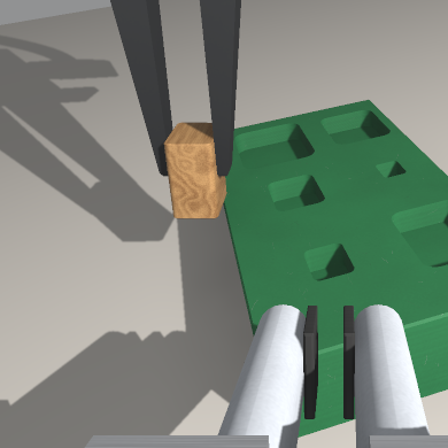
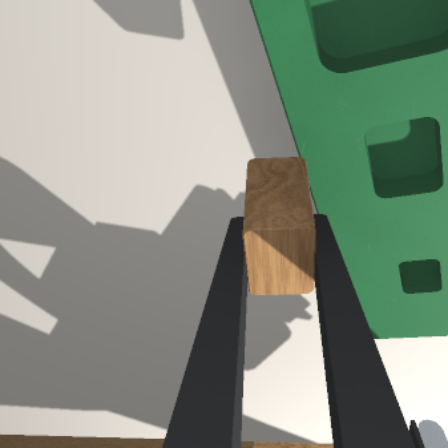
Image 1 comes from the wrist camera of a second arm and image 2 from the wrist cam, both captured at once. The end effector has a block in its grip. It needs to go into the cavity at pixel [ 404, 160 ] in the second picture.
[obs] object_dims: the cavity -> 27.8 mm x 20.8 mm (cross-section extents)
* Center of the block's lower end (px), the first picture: (201, 204)
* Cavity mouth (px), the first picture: (295, 192)
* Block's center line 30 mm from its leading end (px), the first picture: (193, 136)
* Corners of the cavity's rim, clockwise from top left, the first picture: (266, 183), (311, 173), (326, 200), (277, 213)
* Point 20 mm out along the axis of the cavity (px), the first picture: (287, 149)
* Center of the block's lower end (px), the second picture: (277, 189)
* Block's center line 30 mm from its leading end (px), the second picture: (280, 260)
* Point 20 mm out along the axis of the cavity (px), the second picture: (414, 206)
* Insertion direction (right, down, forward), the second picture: [0.12, -0.63, 0.77]
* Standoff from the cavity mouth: 4 mm
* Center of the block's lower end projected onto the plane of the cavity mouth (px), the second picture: (279, 180)
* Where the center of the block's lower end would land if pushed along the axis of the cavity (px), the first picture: (203, 214)

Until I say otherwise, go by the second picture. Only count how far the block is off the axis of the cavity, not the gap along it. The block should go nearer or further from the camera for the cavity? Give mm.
Nearer, 8 mm.

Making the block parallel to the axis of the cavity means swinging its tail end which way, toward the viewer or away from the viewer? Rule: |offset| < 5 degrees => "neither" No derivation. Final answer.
neither

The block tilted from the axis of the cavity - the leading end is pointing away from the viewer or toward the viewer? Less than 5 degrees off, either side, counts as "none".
none

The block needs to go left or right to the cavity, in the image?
Right

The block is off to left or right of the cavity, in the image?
Left

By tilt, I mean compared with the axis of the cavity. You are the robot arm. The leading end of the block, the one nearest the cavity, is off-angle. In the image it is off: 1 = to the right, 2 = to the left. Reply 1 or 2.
2

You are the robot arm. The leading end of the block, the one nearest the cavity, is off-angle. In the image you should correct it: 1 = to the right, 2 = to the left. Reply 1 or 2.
1

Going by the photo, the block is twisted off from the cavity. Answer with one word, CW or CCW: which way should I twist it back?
CCW

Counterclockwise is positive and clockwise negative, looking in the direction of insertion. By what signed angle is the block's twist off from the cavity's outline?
-15°

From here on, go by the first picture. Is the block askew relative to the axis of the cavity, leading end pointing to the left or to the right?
Left
